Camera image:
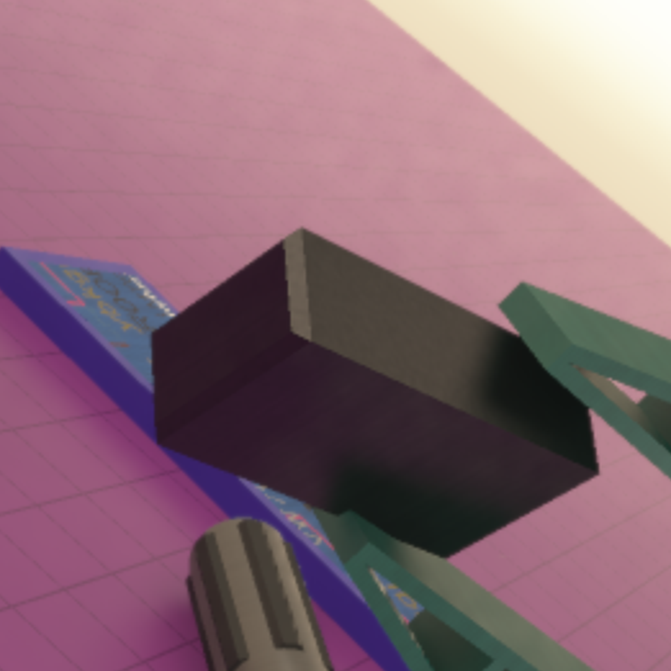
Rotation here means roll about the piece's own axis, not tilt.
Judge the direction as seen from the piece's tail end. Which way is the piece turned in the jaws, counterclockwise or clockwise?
counterclockwise

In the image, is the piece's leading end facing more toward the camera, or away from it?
toward
